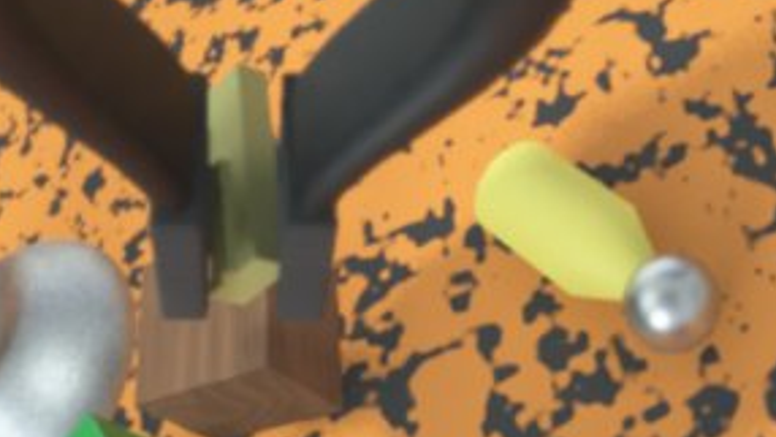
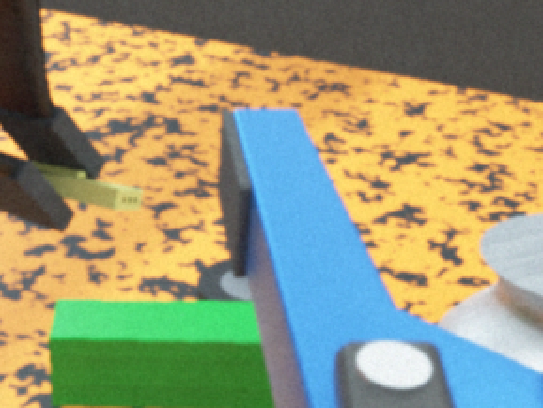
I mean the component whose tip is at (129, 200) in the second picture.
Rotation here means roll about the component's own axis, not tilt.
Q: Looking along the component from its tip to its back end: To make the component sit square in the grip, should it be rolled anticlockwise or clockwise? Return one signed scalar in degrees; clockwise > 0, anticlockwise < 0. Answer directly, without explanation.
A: 31
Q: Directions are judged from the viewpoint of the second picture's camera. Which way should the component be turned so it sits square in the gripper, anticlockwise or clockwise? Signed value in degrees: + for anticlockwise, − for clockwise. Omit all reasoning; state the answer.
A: -31
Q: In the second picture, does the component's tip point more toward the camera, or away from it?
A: toward
